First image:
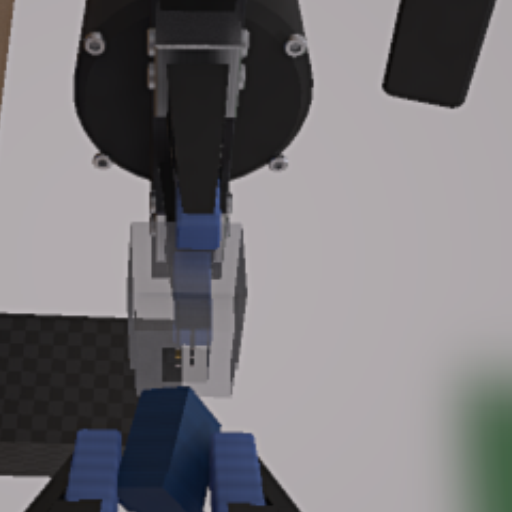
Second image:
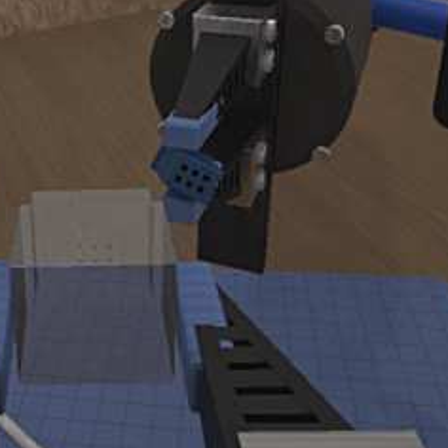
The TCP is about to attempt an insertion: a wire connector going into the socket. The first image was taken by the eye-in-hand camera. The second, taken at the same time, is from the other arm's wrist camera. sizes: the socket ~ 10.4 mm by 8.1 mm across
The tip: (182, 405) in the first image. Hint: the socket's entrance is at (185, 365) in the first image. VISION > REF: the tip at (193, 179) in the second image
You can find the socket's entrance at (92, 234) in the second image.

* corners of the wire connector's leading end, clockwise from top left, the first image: (142, 388), (190, 384), (222, 423), (175, 425)
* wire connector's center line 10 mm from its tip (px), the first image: (165, 472)
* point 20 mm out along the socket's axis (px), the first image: (185, 471)
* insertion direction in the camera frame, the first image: [0.03, -0.73, 0.68]
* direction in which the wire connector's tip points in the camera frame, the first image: [0.24, -0.74, 0.62]
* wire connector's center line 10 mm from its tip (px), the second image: (184, 167)
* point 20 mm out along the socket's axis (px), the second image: (90, 180)
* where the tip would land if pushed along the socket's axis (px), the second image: (212, 237)
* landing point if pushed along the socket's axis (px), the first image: (182, 288)
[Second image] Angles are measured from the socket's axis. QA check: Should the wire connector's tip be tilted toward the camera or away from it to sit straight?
The tip should be tilted 12.0° away from the camera.
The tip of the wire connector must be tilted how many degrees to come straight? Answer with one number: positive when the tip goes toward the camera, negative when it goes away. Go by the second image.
-12.0°
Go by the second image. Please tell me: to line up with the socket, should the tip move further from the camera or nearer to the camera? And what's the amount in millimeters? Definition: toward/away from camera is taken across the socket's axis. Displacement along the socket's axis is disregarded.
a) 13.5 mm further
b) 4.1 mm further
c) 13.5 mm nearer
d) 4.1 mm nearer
d
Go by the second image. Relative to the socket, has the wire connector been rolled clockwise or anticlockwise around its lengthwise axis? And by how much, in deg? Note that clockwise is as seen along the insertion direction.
anticlockwise, 28.8°
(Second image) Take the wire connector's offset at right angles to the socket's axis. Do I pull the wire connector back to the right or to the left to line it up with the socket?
left
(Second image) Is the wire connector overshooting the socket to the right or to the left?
right
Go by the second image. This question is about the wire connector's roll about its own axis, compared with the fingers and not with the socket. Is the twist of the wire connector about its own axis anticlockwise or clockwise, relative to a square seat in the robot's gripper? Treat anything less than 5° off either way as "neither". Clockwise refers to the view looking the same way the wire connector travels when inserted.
anticlockwise
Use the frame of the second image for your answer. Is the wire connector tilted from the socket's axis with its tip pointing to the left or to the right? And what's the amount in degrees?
right, 4.6°
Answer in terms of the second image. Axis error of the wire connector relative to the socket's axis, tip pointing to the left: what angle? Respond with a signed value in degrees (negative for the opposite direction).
-4.6
